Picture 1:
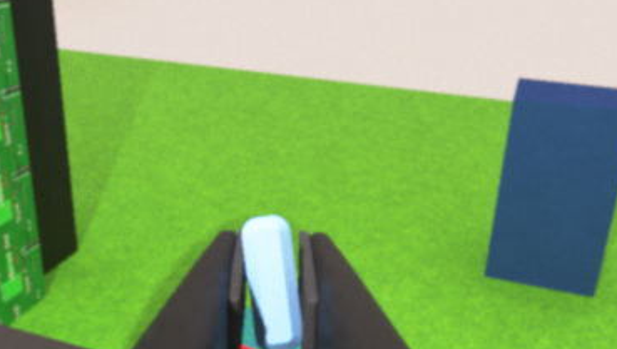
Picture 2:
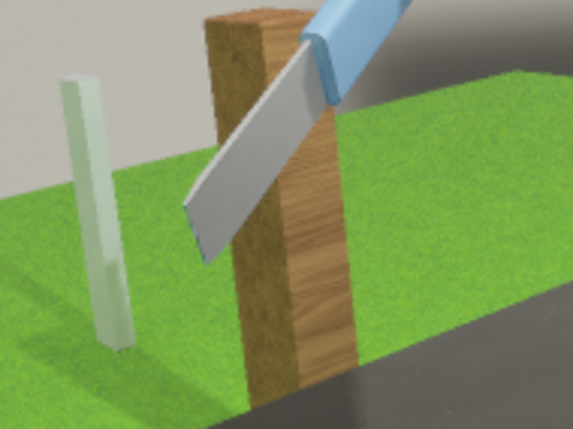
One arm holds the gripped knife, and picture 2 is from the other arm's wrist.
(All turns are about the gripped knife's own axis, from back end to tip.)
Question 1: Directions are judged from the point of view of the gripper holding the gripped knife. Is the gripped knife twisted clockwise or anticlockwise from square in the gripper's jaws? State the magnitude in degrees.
anticlockwise, 8°
